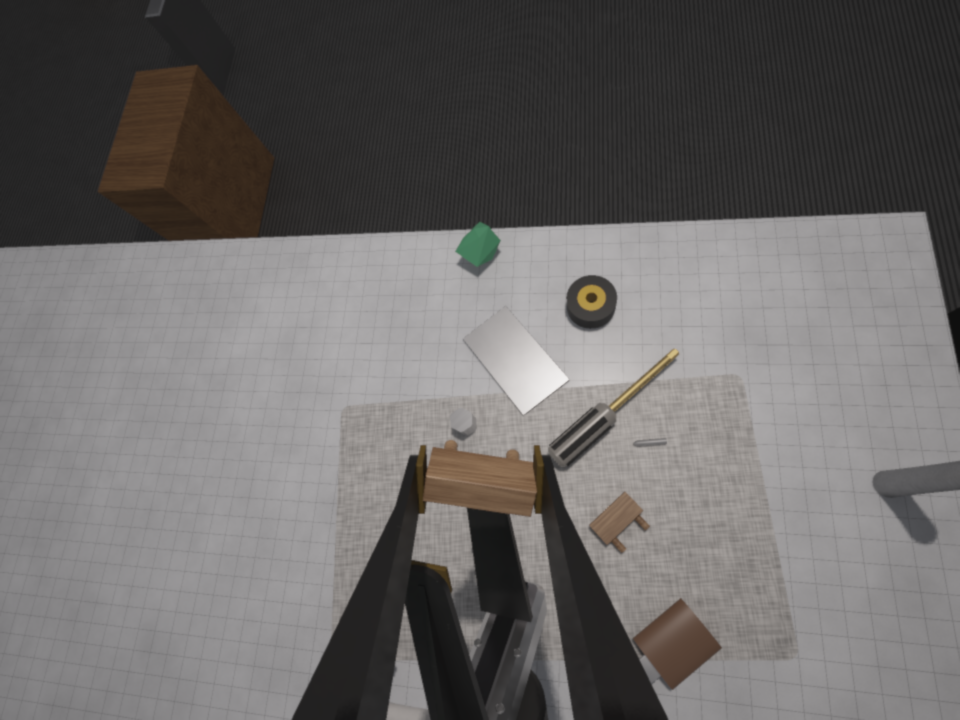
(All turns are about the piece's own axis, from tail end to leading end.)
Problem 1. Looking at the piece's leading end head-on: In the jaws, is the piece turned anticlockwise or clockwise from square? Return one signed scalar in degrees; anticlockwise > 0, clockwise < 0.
9

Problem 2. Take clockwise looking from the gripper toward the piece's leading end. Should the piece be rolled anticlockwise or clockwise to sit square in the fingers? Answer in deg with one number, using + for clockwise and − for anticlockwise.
-9

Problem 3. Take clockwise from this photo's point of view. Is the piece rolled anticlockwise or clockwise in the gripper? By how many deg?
Clockwise, 9°
